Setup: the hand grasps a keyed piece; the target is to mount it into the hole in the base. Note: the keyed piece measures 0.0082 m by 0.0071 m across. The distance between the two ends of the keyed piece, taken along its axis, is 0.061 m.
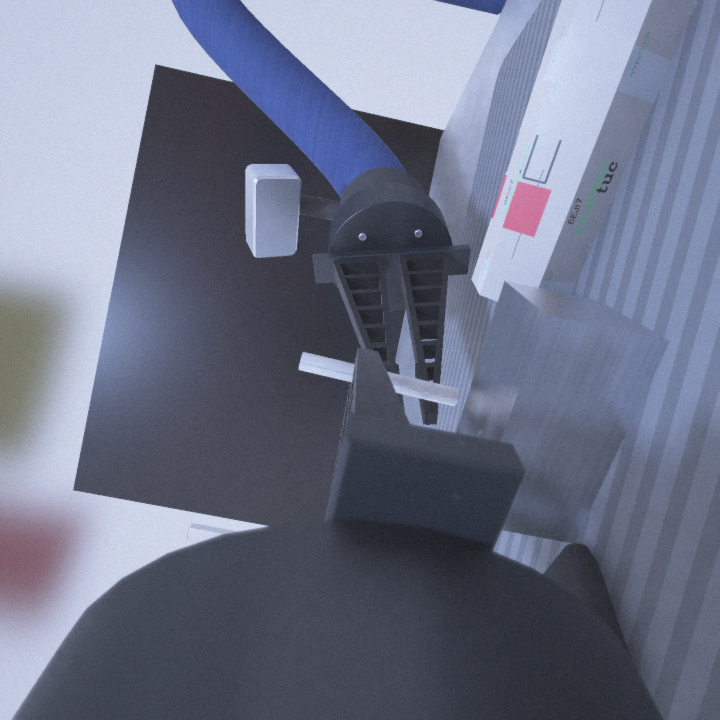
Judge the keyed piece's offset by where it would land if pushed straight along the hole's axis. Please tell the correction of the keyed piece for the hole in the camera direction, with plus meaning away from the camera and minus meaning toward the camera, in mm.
-28.8 mm
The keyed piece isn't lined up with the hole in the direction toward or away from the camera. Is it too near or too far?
Too far
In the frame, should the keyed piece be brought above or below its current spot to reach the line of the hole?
Below
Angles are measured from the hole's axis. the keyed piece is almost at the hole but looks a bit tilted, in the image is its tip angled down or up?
its tip is angled down.
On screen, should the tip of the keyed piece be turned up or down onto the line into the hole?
up
